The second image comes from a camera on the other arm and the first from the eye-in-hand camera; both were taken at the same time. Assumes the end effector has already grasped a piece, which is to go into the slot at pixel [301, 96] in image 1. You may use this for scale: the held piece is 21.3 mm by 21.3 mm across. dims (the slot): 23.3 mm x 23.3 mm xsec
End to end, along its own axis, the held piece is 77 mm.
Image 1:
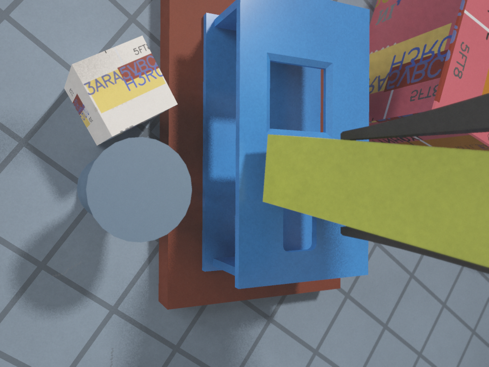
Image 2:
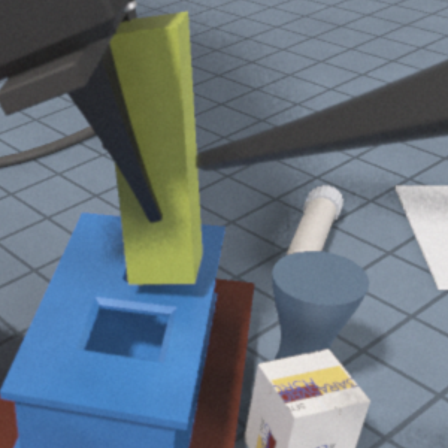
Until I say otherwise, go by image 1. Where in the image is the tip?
(290, 168)

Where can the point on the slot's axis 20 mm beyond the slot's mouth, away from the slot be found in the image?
(336, 85)

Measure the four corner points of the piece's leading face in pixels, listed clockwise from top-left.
(267, 134), (317, 137), (311, 199), (262, 201)

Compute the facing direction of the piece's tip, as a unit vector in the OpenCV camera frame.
[-0.56, -0.14, 0.81]

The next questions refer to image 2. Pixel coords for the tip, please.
(166, 269)

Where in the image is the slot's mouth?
(127, 328)

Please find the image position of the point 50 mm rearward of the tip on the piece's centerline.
(153, 119)

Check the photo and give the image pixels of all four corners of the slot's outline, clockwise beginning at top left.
(99, 301), (170, 310), (158, 357), (83, 346)

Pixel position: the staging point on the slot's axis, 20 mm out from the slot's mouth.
(128, 277)

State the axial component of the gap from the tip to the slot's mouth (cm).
0.6 cm

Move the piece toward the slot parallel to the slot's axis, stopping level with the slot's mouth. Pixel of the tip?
(165, 284)

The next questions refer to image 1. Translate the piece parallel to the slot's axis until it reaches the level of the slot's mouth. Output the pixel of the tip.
(281, 169)

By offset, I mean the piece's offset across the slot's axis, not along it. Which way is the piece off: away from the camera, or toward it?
toward

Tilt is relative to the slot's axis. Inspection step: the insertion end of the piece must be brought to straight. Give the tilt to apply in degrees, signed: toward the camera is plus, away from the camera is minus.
-7°

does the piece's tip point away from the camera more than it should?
no

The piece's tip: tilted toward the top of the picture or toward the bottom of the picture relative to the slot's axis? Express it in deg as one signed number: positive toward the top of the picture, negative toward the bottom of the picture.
10
